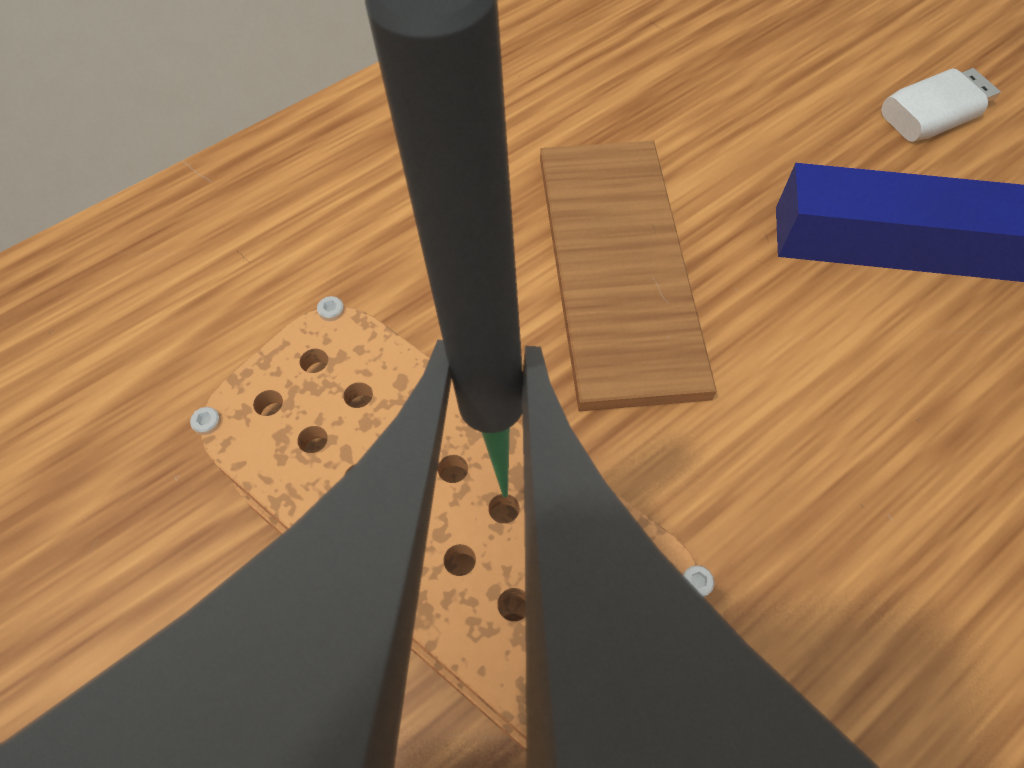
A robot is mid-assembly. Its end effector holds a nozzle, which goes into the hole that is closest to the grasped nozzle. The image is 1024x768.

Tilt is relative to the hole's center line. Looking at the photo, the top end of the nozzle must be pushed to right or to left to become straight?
right
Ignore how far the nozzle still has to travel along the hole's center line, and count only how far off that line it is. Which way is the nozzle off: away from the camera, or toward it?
away
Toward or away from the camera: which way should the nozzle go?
Toward the camera
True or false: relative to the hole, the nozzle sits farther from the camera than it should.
True
